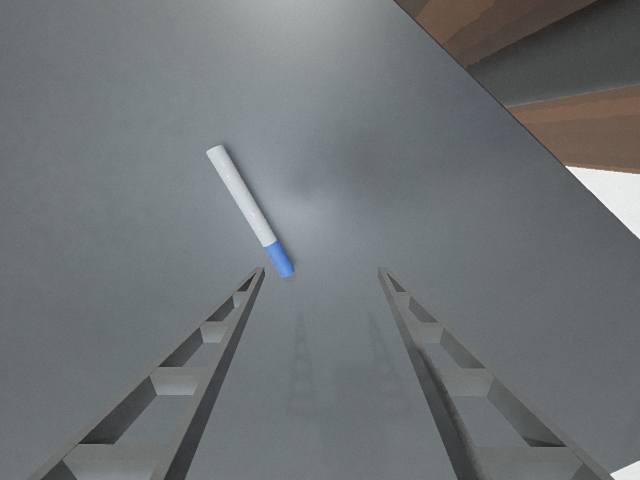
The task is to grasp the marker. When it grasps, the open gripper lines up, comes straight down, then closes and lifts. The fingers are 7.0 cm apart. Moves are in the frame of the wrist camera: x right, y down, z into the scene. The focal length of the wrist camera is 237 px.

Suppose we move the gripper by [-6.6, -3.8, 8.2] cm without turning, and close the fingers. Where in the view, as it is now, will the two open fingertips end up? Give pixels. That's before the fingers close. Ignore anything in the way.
[216, 220] and [288, 220]

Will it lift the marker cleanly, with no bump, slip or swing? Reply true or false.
false

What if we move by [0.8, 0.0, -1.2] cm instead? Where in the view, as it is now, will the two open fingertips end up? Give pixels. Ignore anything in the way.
[273, 274] and [396, 274]

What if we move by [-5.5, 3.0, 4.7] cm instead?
[210, 300] and [296, 300]
